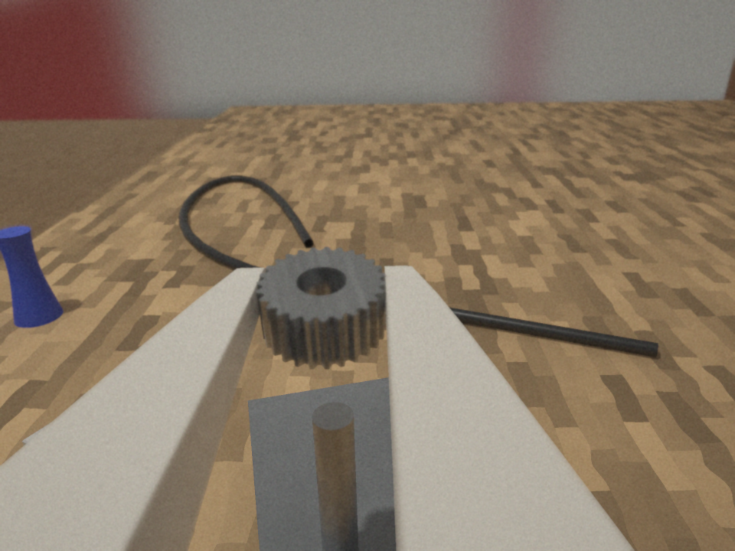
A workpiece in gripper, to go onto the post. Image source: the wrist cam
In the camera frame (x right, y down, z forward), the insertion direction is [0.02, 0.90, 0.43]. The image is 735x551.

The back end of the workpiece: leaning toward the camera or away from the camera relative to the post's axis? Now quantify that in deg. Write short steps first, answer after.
If it were straight, the workpiece would be seen about 59° from end-on
It's seen about 51° from end-on
Its back end leans 59 - 51 = 8° toward the camera, so its leading end points away from the camera
So: 8° toward
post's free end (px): x=332, y=415
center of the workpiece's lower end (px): x=324, y=326
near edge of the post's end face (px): x=333, y=429
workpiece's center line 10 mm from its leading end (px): x=322, y=286
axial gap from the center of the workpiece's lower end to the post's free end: 23.4 mm
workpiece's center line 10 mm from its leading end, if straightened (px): x=322, y=282
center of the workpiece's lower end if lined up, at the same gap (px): x=327, y=325
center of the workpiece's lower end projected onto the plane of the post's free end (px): x=330, y=416
